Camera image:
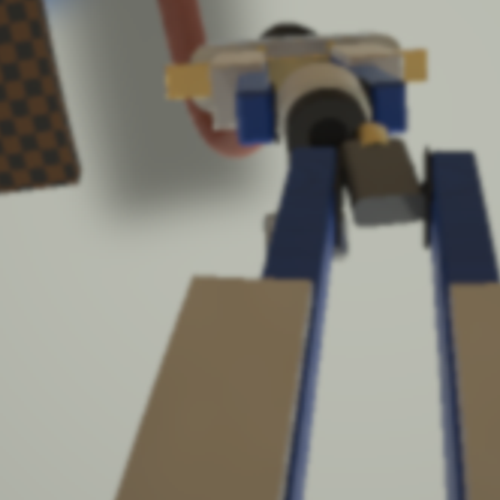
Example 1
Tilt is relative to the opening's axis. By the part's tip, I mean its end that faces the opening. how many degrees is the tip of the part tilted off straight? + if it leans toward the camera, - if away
+6°
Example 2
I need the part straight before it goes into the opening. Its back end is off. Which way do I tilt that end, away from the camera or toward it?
Toward the camera.
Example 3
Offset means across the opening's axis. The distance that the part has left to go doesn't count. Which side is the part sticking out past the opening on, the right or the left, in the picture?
right
